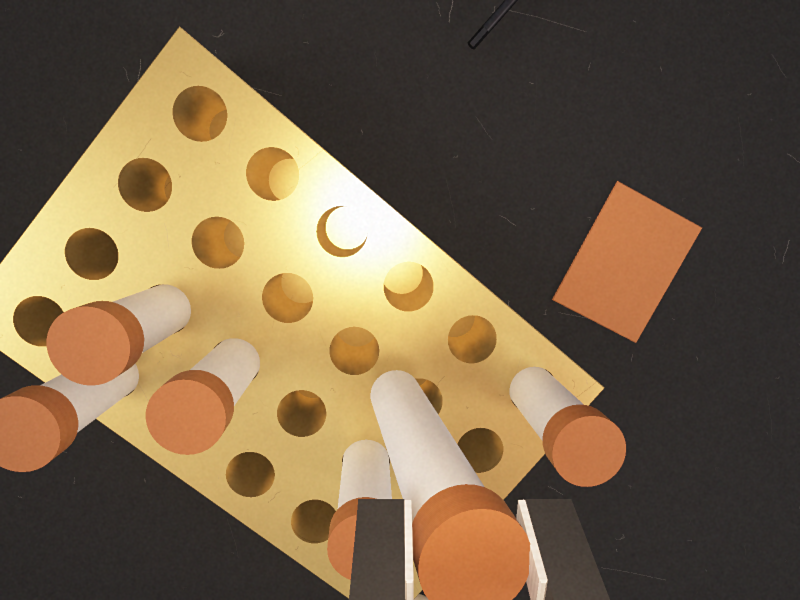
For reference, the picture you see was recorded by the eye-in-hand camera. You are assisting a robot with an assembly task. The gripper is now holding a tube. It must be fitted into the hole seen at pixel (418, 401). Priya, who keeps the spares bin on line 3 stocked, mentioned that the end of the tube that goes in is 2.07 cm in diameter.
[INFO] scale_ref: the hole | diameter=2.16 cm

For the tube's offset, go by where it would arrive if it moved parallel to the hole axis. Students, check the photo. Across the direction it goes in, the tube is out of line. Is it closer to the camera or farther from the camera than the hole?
Closer
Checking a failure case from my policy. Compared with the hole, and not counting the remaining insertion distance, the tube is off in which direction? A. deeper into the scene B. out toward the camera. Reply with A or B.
B
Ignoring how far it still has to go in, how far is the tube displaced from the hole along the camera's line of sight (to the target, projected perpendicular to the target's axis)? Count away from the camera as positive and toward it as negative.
-10 mm
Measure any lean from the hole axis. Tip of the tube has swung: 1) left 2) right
1
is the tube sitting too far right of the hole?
no
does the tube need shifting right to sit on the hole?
yes
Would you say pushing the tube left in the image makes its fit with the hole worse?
Yes
